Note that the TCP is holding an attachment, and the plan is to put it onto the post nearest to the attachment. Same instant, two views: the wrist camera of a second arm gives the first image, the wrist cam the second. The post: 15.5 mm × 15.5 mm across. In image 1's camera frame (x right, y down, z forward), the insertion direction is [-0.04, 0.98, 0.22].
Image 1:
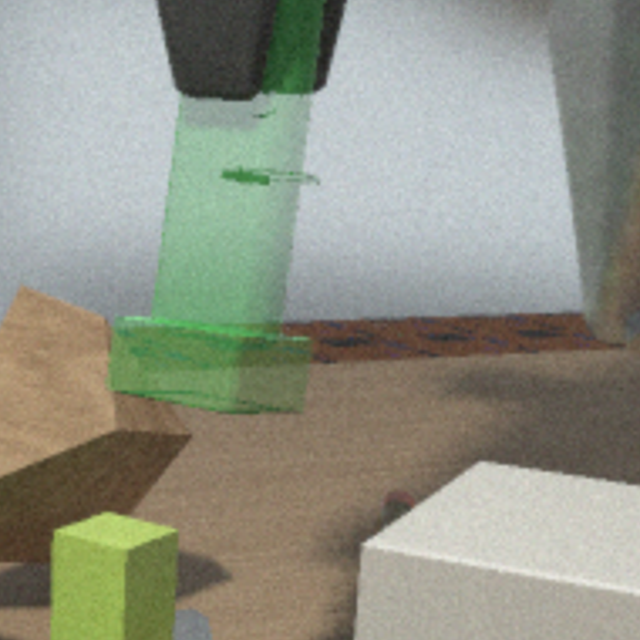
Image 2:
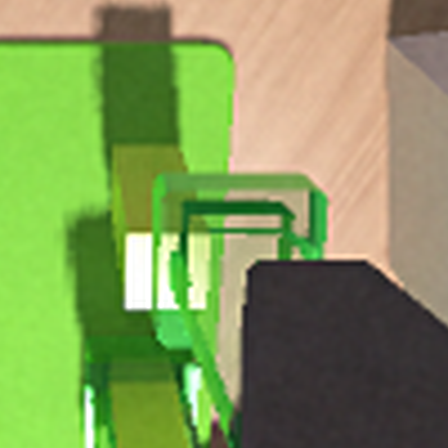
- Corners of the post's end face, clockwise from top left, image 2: (128, 235), (210, 235), (206, 308), (126, 308)

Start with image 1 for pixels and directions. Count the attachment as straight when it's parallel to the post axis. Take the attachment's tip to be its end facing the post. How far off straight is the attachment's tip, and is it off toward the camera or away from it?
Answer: 7°, toward the camera
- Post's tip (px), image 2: (167, 272)
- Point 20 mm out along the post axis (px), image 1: (120, 417)
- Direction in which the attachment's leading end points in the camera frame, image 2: [-0.01, -0.25, 0.97]
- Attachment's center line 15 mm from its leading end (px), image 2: (244, 273)

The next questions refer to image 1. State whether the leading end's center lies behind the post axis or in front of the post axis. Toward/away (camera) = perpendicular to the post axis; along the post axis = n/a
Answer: Behind
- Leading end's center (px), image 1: (205, 401)
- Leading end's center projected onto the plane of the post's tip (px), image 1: (199, 520)
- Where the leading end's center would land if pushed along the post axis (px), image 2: (211, 200)

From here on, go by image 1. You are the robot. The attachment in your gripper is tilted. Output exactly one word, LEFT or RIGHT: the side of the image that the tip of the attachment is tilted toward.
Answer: LEFT
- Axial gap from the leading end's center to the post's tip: 21.7 mm
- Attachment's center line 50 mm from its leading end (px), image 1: (243, 116)

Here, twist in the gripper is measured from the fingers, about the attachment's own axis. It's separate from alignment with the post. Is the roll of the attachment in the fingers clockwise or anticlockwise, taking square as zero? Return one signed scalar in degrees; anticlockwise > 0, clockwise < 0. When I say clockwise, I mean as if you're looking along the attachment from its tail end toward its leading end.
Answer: 0
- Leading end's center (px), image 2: (229, 248)
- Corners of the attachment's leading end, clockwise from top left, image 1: (100, 389), (184, 390), (307, 412), (229, 414)
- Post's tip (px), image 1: (116, 530)
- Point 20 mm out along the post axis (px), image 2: (179, 321)
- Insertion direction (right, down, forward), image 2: [-0.01, -0.39, 0.92]

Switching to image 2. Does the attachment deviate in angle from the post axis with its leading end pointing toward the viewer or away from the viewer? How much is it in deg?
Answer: Away, 8 deg
